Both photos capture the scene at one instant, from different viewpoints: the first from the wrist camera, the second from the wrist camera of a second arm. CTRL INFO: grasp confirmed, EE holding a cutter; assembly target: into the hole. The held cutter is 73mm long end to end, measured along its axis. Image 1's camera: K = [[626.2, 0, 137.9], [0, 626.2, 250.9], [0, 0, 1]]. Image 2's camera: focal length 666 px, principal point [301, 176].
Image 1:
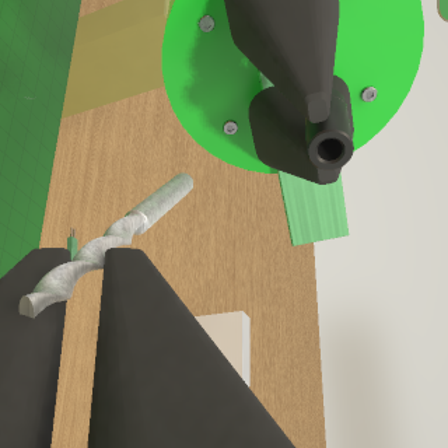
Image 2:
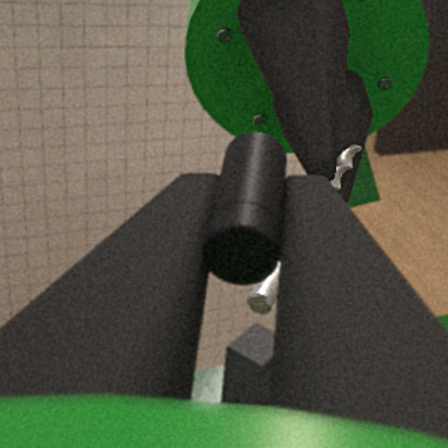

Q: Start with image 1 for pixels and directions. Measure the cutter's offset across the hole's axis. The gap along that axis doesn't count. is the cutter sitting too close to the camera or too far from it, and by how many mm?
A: too far from the camera, 9.5 mm

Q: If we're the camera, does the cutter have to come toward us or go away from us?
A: toward us

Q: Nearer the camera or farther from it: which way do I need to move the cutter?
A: Nearer the camera.

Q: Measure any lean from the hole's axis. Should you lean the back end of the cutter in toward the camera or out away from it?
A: away

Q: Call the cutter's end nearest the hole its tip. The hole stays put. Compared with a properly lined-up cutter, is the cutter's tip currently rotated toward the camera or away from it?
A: The tip is rotated 15° away from the camera.

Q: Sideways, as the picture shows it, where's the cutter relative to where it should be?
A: Too far left

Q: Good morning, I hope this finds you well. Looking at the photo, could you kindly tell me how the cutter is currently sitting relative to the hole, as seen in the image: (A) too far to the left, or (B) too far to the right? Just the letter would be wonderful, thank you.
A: A

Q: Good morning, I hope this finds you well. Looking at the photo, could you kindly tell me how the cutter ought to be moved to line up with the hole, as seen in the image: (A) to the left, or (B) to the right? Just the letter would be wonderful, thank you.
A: B

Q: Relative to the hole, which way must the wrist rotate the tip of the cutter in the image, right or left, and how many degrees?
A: Left, 9 degrees

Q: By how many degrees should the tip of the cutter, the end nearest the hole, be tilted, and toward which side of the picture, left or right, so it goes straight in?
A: 9° to the left
